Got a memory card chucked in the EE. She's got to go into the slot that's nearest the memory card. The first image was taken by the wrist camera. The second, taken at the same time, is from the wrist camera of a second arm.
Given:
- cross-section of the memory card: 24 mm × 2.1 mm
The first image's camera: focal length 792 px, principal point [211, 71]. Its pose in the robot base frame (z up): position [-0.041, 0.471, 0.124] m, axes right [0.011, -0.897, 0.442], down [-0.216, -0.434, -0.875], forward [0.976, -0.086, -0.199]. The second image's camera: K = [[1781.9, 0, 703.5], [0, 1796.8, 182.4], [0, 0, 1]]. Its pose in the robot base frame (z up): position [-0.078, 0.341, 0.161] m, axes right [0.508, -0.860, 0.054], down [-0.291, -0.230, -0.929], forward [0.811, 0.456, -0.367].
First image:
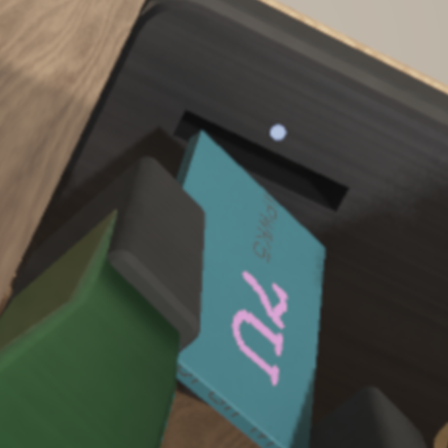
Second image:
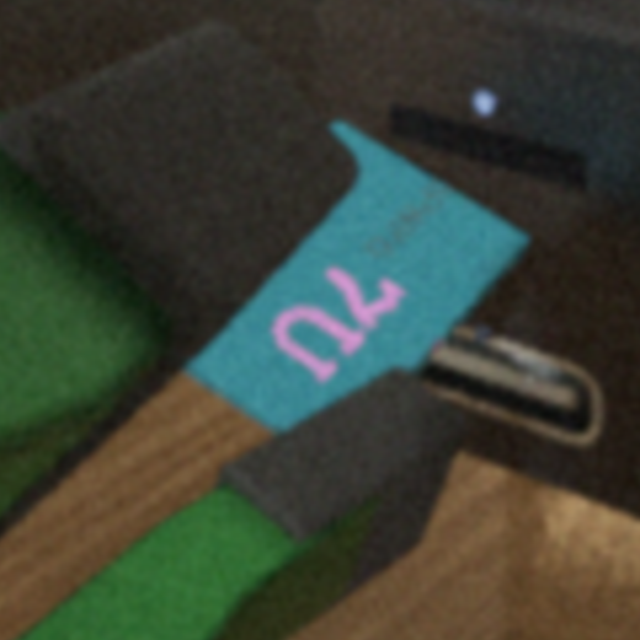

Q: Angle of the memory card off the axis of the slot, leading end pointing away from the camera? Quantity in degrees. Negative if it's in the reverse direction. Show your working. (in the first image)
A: Leading end at [259, 193]
30 mm back along its center line: [221, 386]
If it were straight, that would be at [274, 310]
The difference has a component of 80.0 px farther from the camera
At about 9.31 px/mm, that's 80.0 / 9.31 = 8.6 mm
Its tail end leans asin(8.6 / 30) = 17° that way, so its leading end points closer to the camera
So: -17

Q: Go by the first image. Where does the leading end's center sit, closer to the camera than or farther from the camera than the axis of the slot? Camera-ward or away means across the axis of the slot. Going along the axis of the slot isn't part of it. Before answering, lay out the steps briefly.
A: The first image: leading end at [259, 193], slot at [261, 161]
The second image: leading end at [433, 184], slot at [485, 146]
Let g be the gap along the axis, d the offset away from the first image's camera, and s the offset to the right in the first image
s ≈ -1.0 mm
In the first image it looks 4.1 mm out along the axis: 0.33 g + 0.94 d + 0.01 s = 4.1
In the second image it looks 6.5 mm out along the axis: 0.66 g - 0.03 d - 0.75 s = 6.5
Solving: g = 8.8 mm, d = 1.3 mm
So: Farther

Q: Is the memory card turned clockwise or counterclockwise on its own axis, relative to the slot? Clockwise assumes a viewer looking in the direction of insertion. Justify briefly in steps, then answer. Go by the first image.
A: Across its leading end, its midline runs from [196, 133] to [318, 250]
Matched to the slot, that would run from [177, 154] to [340, 232]
So it's rolled about 21° clockwise
So: Clockwise

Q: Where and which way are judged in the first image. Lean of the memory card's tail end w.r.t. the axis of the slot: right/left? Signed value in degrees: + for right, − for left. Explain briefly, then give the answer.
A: Leading end at [259, 193]
30 mm back along its center line: [221, 386]
If it were straight, that would be at [274, 310]
The difference has a component of 65.0 px left
At about 10.31 px/mm, that's 65.0 / 10.31 = 6.3 mm
Its tail end leans asin(6.3 / 30) = 12° that way, so its leading end points right
So: -12
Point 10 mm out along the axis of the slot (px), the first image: [265, 186]
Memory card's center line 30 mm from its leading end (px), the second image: [239, 380]
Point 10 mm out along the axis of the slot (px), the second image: [426, 173]
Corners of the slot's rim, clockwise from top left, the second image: [390, 101], [587, 154], [586, 193], [390, 137]
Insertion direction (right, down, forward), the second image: [0.51, -0.29, 0.81]
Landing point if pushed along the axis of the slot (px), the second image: [485, 159]
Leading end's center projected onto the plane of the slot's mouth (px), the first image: [256, 170]

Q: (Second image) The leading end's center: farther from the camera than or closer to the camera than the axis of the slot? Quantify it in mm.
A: Farther, 0.9 mm

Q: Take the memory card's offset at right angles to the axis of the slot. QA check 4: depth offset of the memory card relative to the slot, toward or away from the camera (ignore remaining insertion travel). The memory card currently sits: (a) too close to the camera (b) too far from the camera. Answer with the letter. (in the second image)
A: b

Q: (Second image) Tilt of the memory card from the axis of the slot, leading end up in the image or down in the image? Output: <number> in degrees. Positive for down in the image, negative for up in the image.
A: -17

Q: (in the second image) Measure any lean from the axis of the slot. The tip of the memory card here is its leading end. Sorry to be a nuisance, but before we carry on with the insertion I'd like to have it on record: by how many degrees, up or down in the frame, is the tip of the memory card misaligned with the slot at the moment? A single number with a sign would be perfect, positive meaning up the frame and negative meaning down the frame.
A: +17°

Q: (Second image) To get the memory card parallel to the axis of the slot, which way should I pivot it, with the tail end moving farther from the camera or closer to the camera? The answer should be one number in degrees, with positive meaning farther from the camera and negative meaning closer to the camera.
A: -12

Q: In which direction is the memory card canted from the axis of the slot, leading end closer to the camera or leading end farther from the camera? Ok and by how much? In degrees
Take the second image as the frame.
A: Closer, 12°
